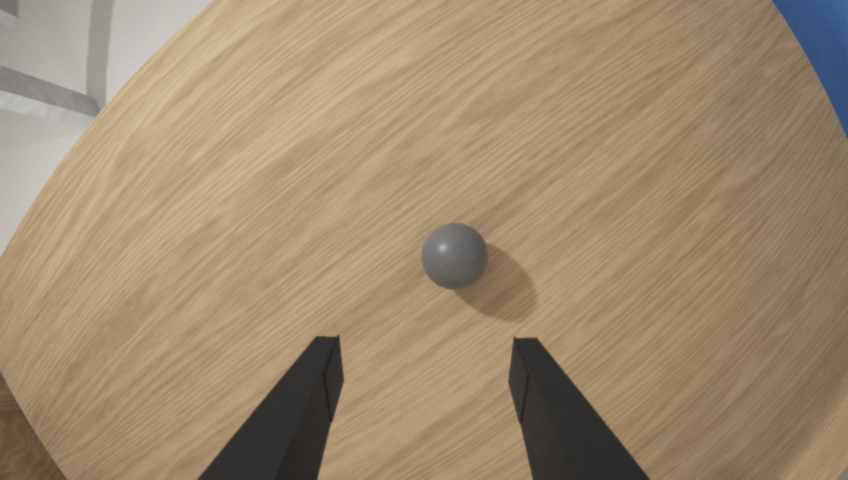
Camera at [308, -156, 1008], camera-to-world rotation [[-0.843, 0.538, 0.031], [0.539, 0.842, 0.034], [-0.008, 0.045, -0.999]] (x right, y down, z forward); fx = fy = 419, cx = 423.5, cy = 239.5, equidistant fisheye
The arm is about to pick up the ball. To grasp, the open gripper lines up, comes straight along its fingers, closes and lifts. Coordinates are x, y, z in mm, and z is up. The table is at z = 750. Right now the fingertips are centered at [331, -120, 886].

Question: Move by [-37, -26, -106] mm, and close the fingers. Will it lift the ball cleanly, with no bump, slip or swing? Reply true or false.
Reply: false

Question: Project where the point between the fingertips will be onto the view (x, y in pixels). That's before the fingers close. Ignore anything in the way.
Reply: [458, 222]

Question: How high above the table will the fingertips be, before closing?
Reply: 30 mm

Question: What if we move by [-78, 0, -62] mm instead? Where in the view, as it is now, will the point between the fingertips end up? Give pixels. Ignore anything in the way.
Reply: [570, 222]

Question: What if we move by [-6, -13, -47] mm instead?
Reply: [422, 289]

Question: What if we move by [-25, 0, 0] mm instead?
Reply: [495, 318]

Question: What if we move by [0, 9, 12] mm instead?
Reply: [443, 399]

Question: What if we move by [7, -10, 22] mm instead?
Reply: [380, 371]

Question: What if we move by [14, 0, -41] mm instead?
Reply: [398, 344]

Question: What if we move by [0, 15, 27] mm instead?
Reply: [457, 440]
